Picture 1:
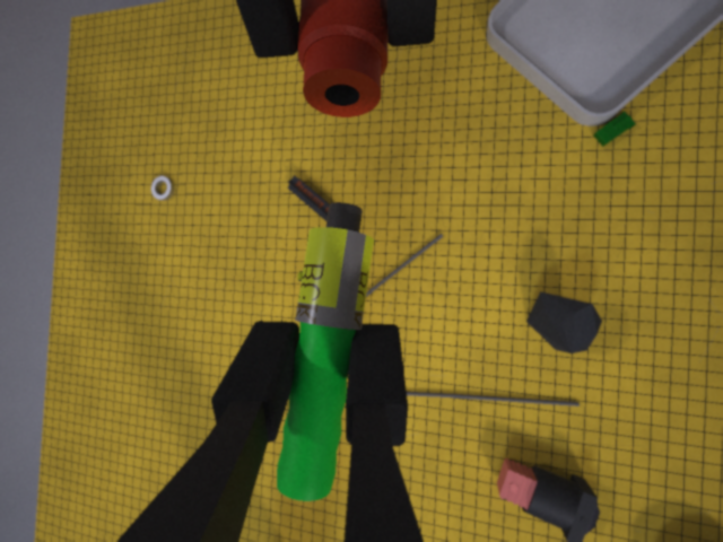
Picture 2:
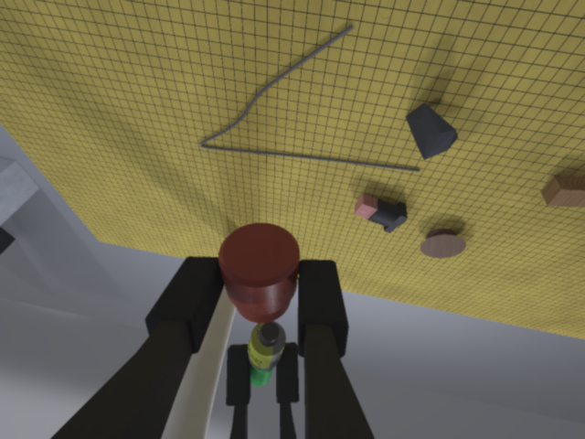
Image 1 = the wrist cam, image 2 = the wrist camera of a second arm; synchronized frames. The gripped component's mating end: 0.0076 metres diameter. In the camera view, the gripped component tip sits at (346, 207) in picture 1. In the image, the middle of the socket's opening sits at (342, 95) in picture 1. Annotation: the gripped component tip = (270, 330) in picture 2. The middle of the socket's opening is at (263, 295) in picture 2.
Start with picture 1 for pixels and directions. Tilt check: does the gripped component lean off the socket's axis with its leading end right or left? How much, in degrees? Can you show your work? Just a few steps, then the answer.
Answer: Leading end at (346, 207)
50 mm back along its center line: (311, 440)
If it were straight, that would be at (339, 444)
The difference has a component of 28.4 px left
At about 4.87 px/mm, that's 28.4 / 4.87 = 5.8 mm
Its back end leans asin(5.8 / 50) = 7° that way, so its leading end points right
So: 7° right
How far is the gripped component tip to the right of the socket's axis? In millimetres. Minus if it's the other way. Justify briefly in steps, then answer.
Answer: Leading end at (346, 207), socket at (342, 95)
Gap along the axis ≈ 27.0 mm
Pushed straight in, it lands at (349, 95)
Its miss has a component of 7.1 px right
Scale that way ≈ 4.31 px/mm
Offset = 7.1 / 4.31 = 1.6 mm
So: 1.6
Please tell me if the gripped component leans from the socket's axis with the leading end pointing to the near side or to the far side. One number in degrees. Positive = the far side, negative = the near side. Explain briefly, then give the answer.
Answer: Leading end at (346, 207)
50 mm back along its center line: (311, 440)
If it were straight, that would be at (339, 444)
The difference has a component of 2.1 px to the far side
At about 1.77 px/mm, that's 2.1 / 1.77 = 1.2 mm
Its back end leans asin(1.2 / 50) = 1° that way, so its leading end points to the near side
So: -1
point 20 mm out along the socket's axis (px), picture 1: (339, 177)
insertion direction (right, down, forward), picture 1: [0.02, -0.99, 0.12]
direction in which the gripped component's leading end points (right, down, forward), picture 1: [0.14, -0.98, 0.11]
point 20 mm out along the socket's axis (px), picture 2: (265, 322)
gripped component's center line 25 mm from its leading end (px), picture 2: (264, 353)
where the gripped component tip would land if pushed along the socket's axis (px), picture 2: (268, 296)
